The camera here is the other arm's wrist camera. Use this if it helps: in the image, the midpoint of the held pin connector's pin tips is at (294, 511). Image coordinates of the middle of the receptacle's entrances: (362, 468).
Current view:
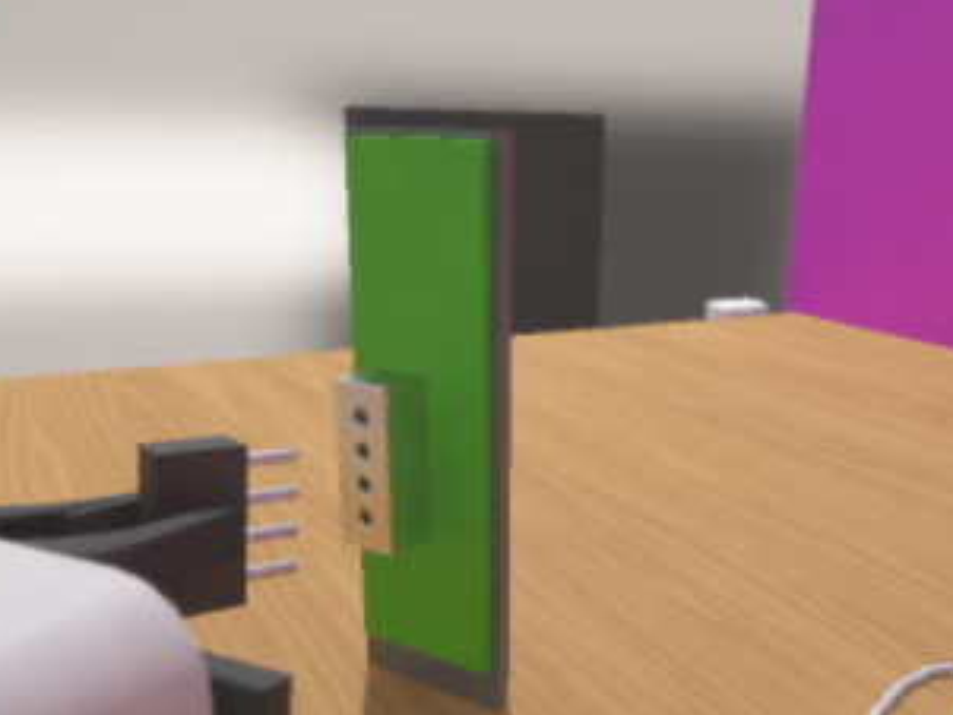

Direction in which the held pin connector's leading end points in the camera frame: [0.72, -0.12, 0.68]
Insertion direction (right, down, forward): [0.54, -0.26, 0.80]
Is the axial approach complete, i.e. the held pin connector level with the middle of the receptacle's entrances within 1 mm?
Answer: No
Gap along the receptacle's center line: 24.5 mm
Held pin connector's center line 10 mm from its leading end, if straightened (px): (257, 525)
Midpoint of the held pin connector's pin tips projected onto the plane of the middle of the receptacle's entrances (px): (376, 481)
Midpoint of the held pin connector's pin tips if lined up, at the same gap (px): (279, 497)
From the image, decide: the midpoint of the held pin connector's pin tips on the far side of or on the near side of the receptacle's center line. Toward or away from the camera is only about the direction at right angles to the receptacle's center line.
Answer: Near side
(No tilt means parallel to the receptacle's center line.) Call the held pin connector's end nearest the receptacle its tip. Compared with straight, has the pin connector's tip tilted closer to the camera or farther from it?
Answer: Closer to the camera.
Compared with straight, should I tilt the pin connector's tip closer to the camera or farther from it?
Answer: Farther from the camera.
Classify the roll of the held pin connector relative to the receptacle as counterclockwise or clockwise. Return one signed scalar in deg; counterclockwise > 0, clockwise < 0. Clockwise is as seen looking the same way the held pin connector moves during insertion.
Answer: 0
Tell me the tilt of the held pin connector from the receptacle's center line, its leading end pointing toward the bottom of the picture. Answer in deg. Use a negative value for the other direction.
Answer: 10
